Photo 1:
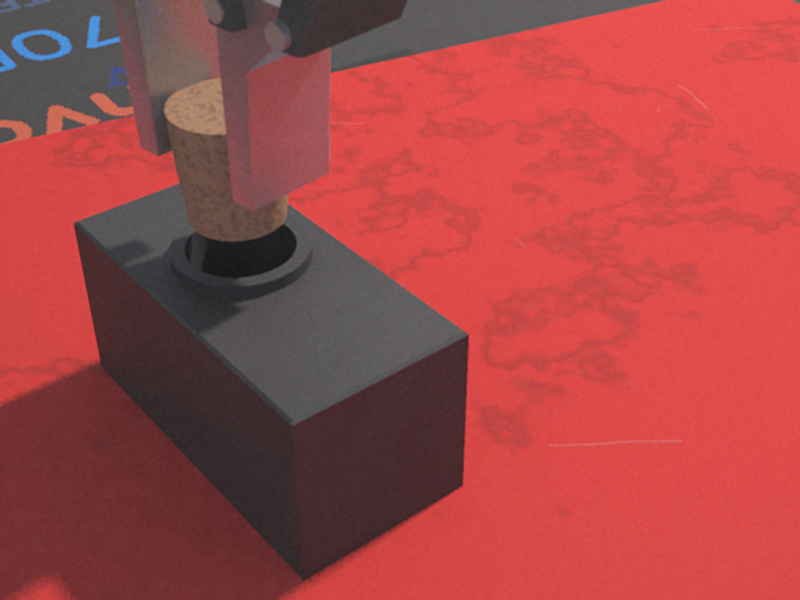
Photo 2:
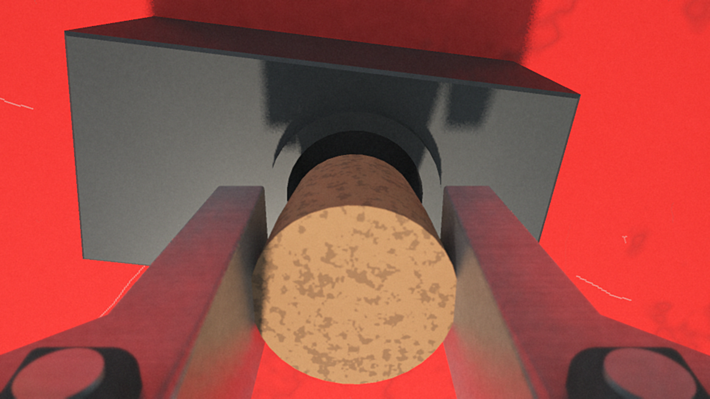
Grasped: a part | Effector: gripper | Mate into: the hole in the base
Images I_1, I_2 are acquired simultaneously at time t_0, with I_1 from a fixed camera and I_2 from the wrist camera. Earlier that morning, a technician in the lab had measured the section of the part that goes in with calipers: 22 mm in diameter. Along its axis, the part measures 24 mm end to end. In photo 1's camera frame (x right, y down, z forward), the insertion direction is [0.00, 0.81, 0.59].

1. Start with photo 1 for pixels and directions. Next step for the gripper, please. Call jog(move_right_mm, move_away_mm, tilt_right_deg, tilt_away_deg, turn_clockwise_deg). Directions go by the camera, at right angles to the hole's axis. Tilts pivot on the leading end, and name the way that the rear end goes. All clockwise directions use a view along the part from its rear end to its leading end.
jog(-0.1, 0.1, 0, 0, 0)
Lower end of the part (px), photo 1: [238, 214]
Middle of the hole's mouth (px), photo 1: [240, 245]
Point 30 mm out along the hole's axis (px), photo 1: [227, 112]
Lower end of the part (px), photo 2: [353, 214]
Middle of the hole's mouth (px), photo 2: [354, 196]
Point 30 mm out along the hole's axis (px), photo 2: [354, 293]
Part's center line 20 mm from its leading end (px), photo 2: [353, 281]
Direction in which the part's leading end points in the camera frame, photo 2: [0.00, -0.38, 0.93]
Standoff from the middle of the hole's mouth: 7.5 mm
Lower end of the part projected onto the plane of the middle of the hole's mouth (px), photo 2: [354, 196]
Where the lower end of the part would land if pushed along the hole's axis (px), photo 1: [241, 245]
